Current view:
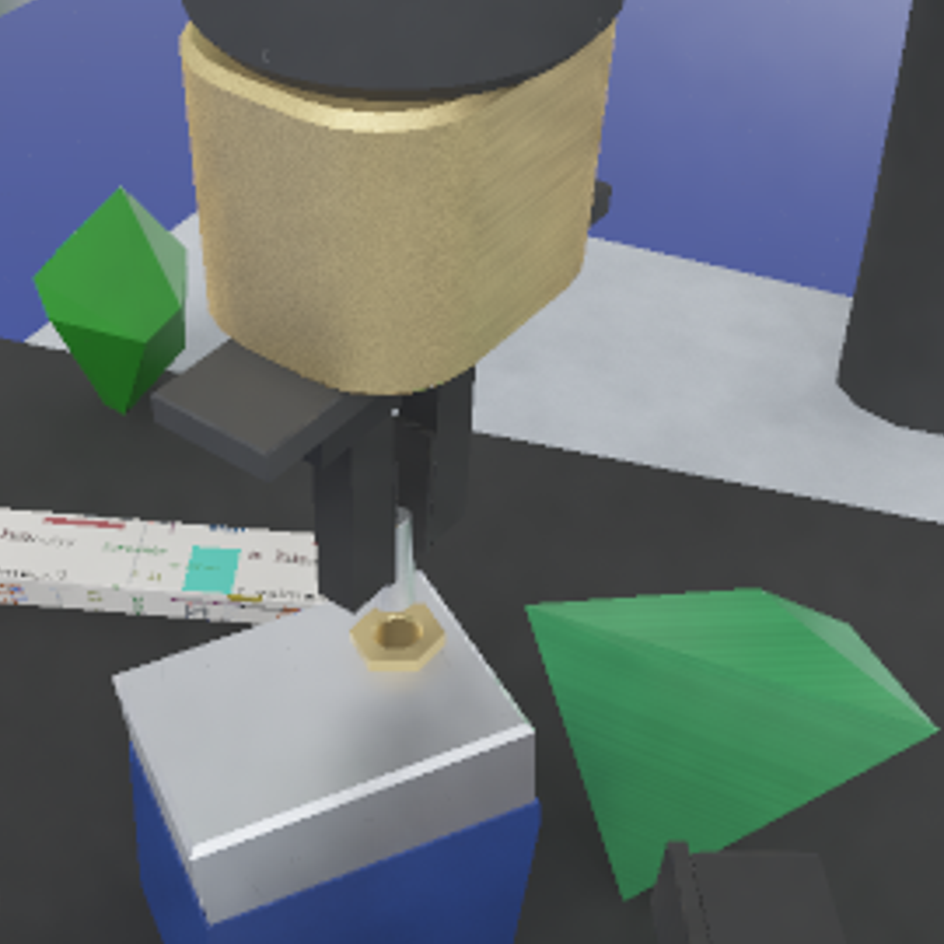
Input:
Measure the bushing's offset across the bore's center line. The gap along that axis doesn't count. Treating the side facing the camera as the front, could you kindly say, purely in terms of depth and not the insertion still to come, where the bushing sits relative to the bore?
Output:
Behind it
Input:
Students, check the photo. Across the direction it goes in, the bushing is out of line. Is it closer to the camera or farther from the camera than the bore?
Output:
Farther
